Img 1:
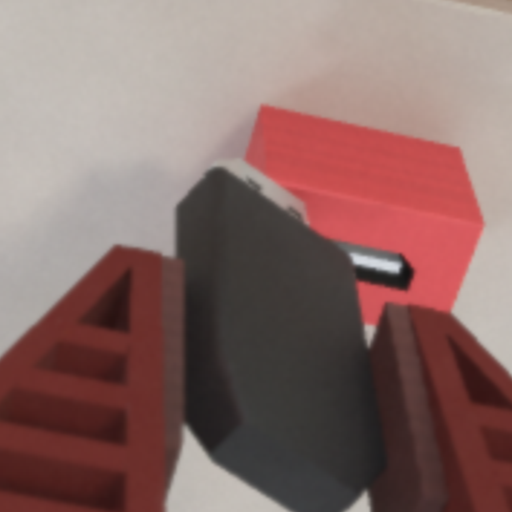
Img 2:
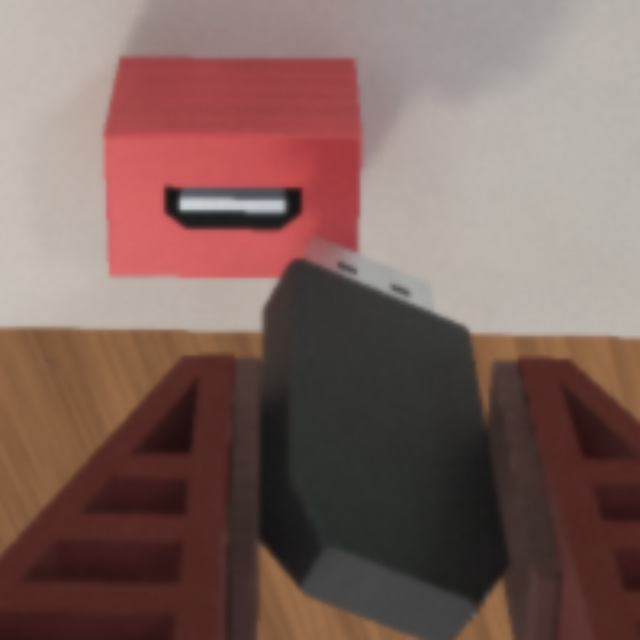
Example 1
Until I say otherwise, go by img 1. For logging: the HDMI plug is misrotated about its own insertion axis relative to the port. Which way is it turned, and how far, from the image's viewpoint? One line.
clockwise 24.7 degrees
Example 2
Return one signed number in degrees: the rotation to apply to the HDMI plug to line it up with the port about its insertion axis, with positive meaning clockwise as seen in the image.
-24.7
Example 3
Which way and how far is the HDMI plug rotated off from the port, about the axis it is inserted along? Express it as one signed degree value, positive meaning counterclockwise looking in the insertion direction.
-24.7°
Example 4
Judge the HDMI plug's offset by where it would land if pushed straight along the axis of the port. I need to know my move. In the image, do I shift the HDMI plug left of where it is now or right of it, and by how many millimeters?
Right of it, 10.2 mm
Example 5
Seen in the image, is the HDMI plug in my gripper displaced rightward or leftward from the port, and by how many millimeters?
Leftward, 10.2 mm
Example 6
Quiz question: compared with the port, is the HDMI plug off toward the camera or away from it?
Toward it
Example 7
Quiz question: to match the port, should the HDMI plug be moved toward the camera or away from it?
Away from it
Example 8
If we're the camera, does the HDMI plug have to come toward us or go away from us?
away from us
